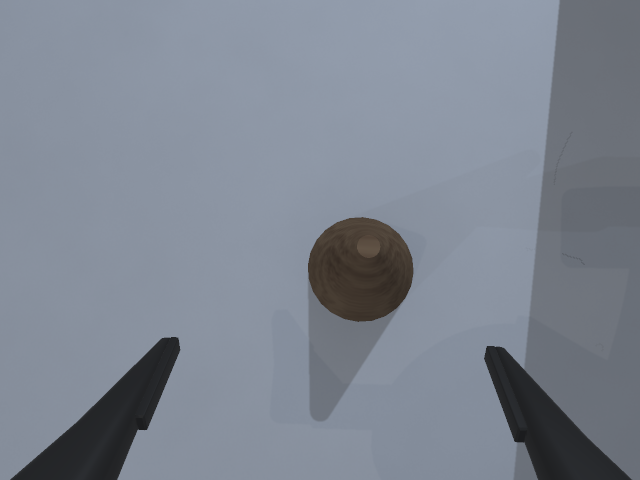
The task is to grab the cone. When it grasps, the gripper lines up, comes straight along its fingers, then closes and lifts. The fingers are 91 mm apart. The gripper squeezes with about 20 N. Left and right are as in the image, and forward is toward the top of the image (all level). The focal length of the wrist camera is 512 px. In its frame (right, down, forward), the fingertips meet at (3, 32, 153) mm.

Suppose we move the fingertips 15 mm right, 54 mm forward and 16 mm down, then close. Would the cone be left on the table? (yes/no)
yes
